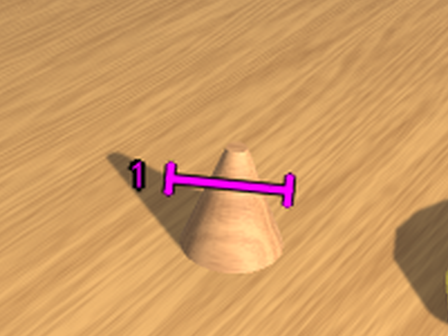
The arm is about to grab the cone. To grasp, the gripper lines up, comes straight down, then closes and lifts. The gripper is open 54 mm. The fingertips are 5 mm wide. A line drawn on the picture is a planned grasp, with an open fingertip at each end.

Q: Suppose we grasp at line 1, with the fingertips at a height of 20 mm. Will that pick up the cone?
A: No
